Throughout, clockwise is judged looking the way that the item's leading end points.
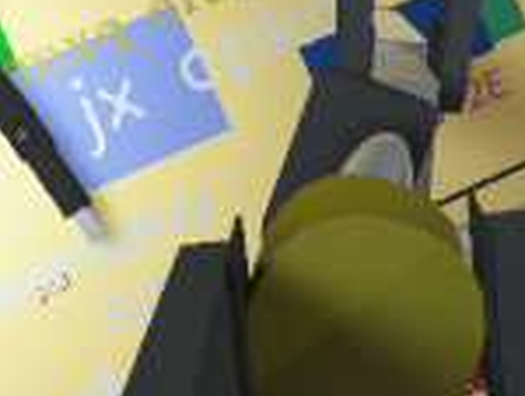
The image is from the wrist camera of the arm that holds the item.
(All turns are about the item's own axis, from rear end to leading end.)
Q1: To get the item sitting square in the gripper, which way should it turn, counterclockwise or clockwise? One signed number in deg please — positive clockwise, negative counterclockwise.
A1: -26
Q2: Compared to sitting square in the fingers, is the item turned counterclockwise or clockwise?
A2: clockwise
